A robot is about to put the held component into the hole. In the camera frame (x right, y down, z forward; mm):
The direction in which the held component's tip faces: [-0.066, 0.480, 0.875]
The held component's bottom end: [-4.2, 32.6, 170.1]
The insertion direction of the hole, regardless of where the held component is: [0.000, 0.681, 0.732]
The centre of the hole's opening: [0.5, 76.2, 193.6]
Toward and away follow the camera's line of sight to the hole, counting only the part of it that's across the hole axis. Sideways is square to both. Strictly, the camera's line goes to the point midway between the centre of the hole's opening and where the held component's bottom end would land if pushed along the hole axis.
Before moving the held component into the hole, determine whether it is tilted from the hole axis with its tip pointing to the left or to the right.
Left

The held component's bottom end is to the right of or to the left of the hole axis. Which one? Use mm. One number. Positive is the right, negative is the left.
-4.4

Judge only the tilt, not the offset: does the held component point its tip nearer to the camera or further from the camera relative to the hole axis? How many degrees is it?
14° further

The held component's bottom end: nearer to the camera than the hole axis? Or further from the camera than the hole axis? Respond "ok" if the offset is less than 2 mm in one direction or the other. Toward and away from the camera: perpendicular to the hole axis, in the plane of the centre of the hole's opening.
Further
